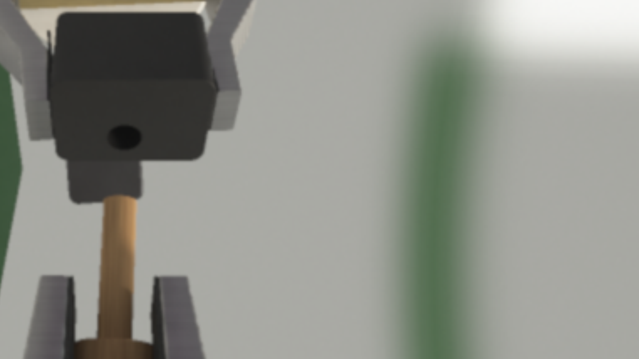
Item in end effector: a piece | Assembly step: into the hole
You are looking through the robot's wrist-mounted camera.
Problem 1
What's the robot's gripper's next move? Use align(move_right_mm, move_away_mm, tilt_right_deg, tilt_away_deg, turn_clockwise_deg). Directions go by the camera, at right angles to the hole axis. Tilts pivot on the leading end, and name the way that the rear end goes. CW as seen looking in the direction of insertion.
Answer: align(1.5, 3.8, 3, -18, 0)
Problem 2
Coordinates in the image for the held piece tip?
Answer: (120, 201)
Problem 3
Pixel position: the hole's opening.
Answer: (124, 137)
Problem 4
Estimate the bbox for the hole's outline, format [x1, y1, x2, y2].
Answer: [106, 125, 142, 150]
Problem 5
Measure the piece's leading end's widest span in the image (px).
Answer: 33
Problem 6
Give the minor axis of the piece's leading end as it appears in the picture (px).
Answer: 12
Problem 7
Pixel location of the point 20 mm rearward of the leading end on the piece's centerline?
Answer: (116, 280)
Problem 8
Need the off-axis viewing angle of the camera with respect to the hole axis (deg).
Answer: 45
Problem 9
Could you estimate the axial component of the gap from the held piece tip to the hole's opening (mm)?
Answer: 26.1
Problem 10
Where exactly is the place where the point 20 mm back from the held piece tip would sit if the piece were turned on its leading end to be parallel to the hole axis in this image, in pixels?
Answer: (121, 269)
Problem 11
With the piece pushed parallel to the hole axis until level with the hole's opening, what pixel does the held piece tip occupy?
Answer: (118, 128)
